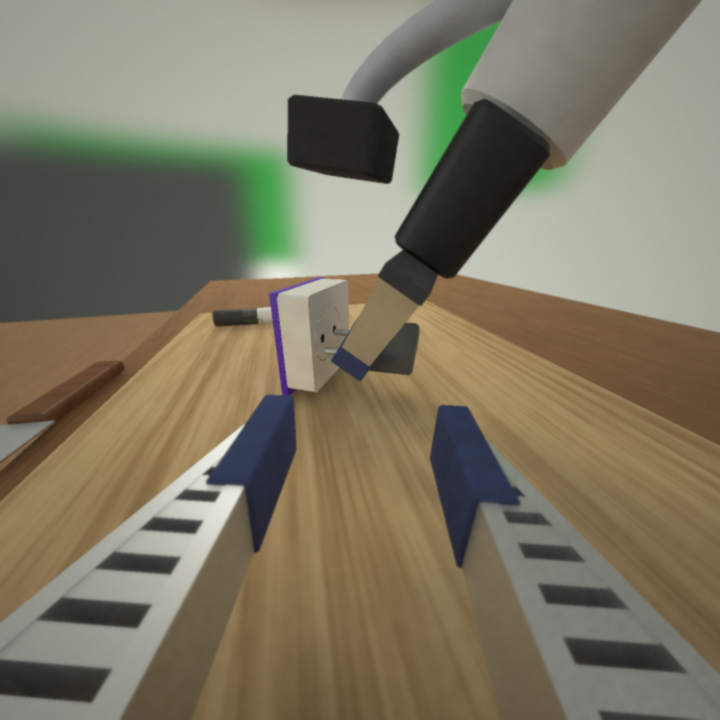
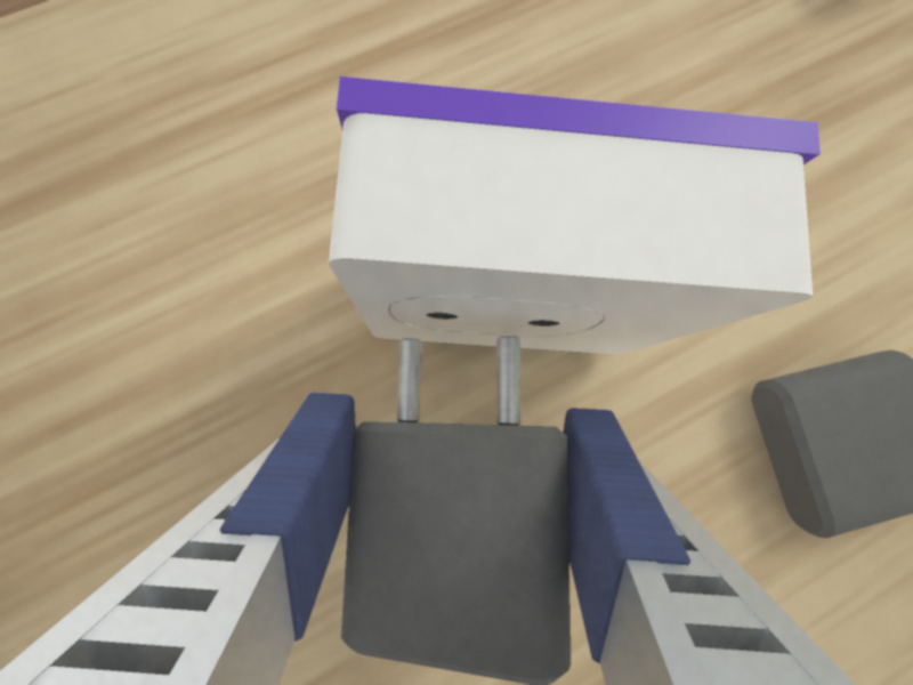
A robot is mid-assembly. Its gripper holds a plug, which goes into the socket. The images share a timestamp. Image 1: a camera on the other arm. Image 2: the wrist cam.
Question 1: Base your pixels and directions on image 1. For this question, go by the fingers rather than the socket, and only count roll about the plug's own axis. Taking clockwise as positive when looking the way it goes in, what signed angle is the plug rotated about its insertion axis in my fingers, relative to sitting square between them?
-15°

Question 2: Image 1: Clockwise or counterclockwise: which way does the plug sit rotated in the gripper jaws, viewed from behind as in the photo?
Counterclockwise

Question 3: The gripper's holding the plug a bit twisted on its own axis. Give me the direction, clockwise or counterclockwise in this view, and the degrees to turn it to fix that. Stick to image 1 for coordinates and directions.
Clockwise, 15°

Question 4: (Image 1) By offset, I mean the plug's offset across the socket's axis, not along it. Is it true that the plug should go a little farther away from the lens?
Yes

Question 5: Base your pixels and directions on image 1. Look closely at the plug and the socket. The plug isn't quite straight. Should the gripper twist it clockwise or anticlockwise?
clockwise

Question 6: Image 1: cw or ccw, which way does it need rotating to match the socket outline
cw

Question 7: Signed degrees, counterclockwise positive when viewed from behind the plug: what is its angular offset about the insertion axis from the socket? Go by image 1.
+19

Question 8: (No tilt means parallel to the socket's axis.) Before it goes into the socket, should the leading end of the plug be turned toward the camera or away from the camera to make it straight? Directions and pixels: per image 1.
away

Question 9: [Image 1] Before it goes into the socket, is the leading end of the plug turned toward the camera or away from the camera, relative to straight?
toward

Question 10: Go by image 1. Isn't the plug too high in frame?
No

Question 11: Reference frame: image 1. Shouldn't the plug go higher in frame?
Yes

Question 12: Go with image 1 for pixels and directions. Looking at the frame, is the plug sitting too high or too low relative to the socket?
Too low
